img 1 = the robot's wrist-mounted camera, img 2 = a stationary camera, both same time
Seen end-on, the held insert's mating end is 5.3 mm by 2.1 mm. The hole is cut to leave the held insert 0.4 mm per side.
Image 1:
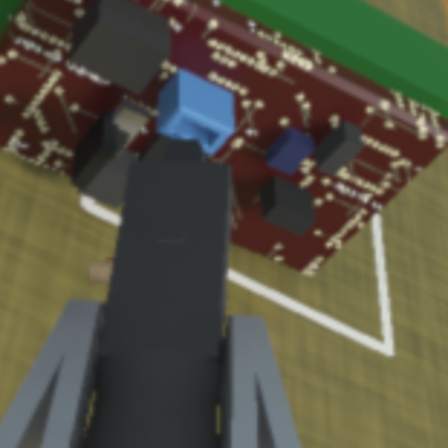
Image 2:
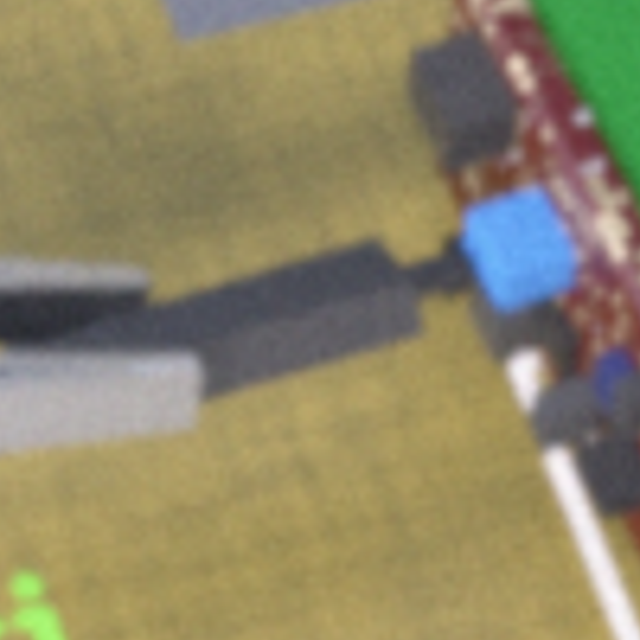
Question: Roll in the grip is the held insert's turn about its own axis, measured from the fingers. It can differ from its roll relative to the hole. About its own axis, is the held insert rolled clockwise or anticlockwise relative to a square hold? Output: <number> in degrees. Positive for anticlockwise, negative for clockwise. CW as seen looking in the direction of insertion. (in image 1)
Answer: 8

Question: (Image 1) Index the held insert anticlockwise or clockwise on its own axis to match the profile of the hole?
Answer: Clockwise

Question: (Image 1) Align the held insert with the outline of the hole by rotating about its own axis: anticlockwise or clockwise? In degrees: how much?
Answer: Clockwise, 36 degrees

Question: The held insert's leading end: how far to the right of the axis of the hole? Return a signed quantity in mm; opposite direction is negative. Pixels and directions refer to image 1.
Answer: -1.4

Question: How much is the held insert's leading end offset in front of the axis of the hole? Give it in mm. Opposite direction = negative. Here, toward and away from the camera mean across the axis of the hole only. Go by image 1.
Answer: -0.5
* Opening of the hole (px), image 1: [196, 132]
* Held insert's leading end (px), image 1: [186, 142]
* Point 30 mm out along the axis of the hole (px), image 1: [199, 313]
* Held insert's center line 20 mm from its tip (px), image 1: [172, 256]
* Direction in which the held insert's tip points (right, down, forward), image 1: [0.03, -0.61, 0.79]
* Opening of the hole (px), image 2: [483, 261]
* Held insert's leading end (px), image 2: [467, 265]
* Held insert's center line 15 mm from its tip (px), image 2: [326, 307]
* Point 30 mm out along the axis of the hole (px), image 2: [207, 357]
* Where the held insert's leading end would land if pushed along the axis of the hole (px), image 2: [478, 261]
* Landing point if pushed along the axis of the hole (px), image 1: [185, 135]
